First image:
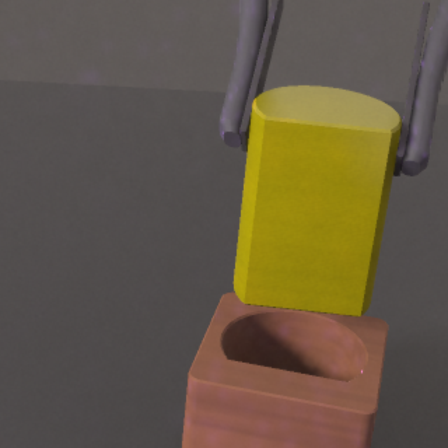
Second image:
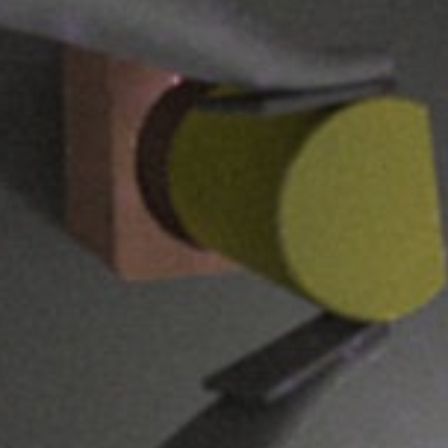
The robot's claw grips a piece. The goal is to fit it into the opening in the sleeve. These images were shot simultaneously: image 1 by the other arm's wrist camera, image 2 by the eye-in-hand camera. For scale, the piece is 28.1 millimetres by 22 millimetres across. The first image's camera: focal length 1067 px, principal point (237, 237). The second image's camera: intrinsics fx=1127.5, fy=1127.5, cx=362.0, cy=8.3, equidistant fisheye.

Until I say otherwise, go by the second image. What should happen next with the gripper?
Twist the piece 8° clockwise, as seen from its back end. Then slide it straight in.
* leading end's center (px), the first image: (301, 292)
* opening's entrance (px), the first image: (294, 346)
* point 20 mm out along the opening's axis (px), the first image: (306, 261)
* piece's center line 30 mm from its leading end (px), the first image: (321, 155)
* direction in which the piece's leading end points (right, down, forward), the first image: [-0.10, 0.89, 0.44]
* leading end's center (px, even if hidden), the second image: (254, 169)
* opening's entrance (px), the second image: (222, 159)
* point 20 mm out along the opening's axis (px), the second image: (273, 175)
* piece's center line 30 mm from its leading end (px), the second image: (347, 198)
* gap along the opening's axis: 13.0 mm
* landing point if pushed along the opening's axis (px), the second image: (222, 159)
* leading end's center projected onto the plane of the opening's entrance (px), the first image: (294, 346)
